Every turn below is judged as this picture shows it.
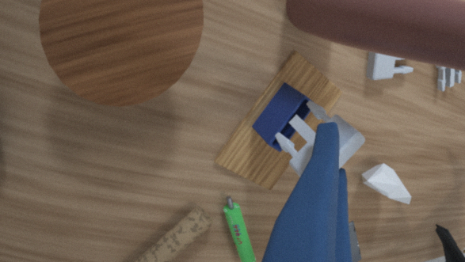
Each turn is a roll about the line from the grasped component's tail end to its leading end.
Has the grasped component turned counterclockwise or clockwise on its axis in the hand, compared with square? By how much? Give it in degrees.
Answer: Counterclockwise, 30 degrees
